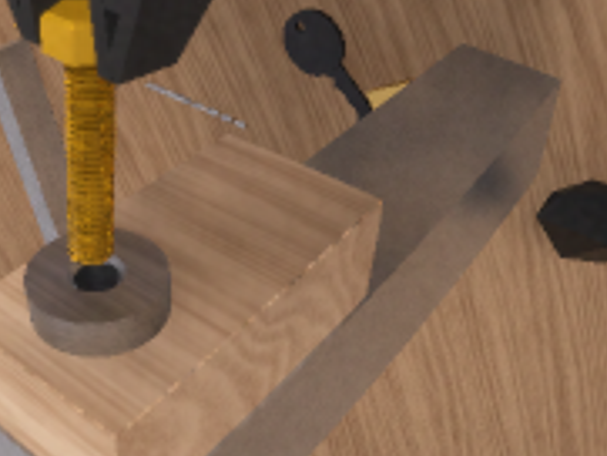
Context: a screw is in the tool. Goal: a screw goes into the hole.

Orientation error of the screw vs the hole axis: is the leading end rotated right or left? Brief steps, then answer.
Leading end at [91, 252]
30 mm back along its center line: [90, 33]
If it were straight, that would be at [65, 37]
The difference has a component of 25.0 px right
At about 9.25 px/mm, that's 25.0 / 9.25 = 2.7 mm
Its rear end leans asin(2.7 / 30) = 5° that way, so its leading end points left
Answer: Left
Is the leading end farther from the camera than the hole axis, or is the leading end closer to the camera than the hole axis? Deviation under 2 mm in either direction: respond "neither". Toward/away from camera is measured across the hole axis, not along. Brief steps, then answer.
Leading end at [91, 252], hole at [96, 272]
Gap along the axis ≈ 5.6 mm
Pushed straight in, it lands at [94, 285]
Its miss has a component of 12.4 px closer to the camera
Scale that way ≈ 4.79 px/mm
Offset = 12.4 / 4.79 = 2.6 mm
Answer: Closer
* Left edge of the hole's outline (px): [73, 275]
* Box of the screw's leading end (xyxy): [68, 239, 113, 266]
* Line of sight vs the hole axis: 50°
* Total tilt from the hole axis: 5°
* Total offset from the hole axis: 2.6 mm
